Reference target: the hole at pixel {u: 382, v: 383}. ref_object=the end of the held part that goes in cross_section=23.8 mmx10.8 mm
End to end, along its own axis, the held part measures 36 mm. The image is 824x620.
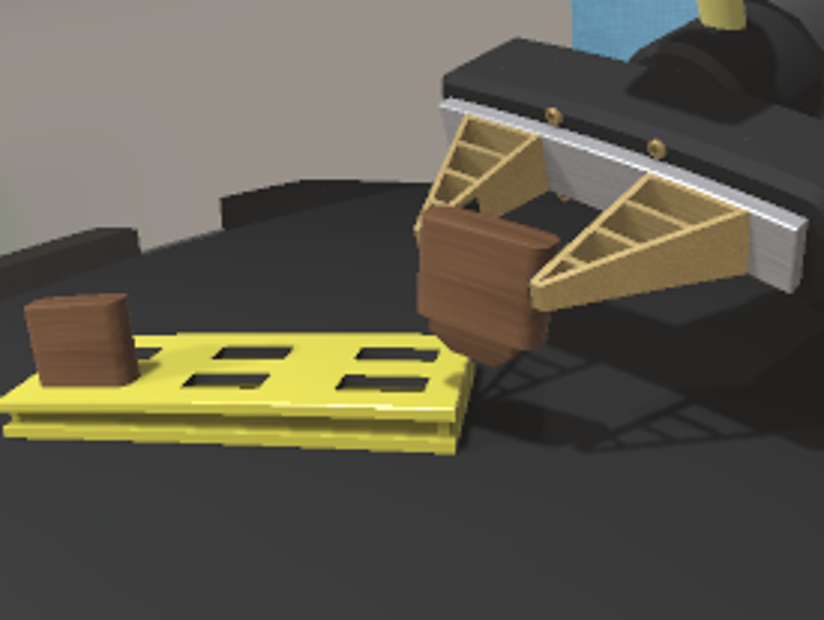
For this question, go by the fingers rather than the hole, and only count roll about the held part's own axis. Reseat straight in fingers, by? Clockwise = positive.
+15.3°

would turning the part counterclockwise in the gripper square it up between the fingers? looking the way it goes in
no

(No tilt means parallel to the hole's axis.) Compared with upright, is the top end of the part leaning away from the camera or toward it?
toward

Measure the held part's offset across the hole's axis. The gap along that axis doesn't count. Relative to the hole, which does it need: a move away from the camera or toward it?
away

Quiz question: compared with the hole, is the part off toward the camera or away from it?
Toward it

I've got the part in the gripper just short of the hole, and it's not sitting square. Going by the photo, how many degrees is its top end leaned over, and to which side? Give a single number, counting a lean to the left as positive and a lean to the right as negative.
-3.8°

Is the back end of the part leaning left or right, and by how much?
Right, 3.8°

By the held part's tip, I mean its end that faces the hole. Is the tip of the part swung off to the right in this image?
No.

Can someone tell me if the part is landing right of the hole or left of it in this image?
It's landing right of it.

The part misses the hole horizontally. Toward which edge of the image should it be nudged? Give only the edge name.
left

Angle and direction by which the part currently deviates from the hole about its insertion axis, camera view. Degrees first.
25.4° clockwise

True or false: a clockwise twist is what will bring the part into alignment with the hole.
False

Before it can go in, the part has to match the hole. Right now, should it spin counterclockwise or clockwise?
counterclockwise
